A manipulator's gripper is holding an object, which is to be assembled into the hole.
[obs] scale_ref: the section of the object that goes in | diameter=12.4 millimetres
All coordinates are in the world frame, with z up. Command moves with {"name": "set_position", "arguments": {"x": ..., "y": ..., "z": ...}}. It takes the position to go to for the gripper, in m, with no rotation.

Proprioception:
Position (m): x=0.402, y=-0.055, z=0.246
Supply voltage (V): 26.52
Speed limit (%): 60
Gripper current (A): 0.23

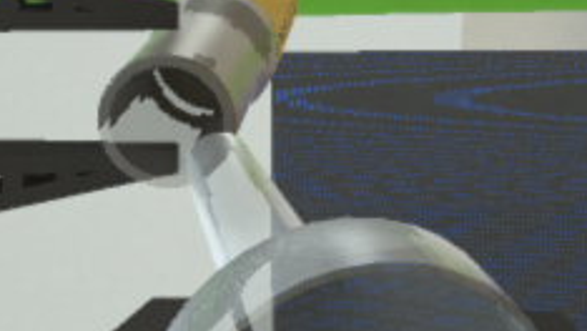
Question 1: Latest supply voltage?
26.52 V
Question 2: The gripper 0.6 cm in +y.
{"name": "set_position", "arguments": {"x": 0.402, "y": -0.049, "z": 0.246}}
